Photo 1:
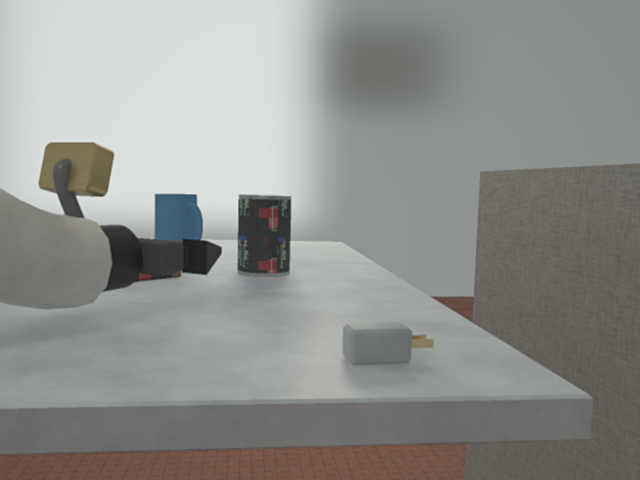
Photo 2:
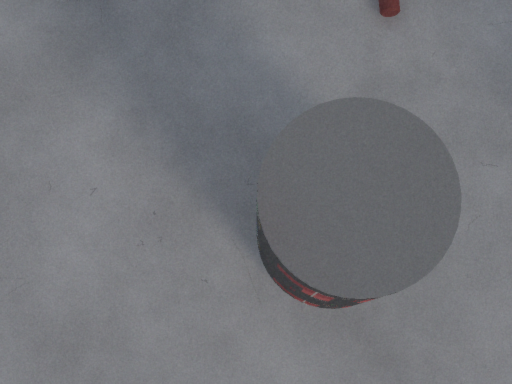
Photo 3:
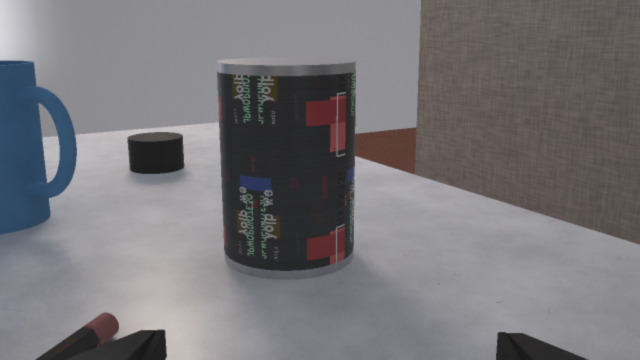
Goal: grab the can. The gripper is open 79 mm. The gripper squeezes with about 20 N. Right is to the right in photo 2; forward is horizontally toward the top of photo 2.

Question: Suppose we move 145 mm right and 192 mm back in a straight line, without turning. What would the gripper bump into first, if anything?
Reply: The can
